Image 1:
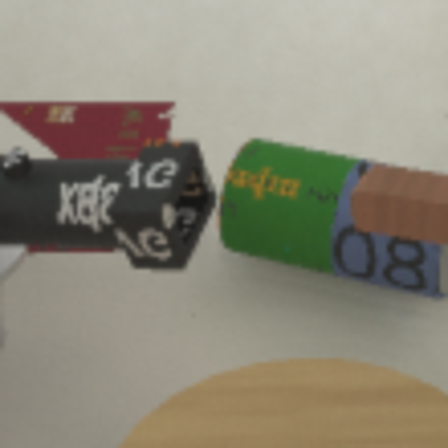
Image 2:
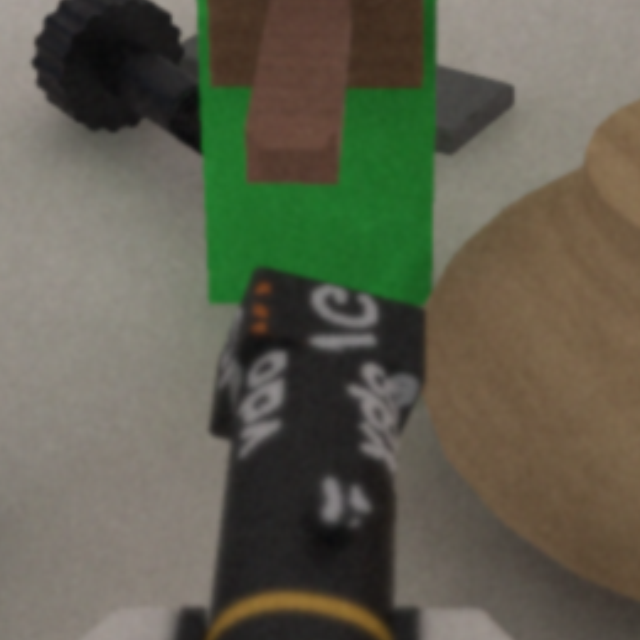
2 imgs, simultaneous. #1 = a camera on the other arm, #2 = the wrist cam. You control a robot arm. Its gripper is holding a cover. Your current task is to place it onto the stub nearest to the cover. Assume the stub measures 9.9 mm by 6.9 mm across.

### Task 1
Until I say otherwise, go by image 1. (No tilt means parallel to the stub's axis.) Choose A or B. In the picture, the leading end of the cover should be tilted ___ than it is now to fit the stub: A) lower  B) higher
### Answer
A
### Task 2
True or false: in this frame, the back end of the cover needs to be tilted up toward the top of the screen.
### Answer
True
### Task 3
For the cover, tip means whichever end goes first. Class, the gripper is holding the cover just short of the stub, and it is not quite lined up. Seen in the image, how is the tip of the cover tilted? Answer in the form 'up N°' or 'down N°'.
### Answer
up 8°
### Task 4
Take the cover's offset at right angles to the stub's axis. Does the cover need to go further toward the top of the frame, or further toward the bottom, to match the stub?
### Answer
Further toward the top
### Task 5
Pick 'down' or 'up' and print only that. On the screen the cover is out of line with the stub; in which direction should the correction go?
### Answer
up
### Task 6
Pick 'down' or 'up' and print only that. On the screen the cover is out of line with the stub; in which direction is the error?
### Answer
down
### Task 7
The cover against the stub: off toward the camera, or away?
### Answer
toward the camera
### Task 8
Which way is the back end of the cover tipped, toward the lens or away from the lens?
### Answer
Away from the lens
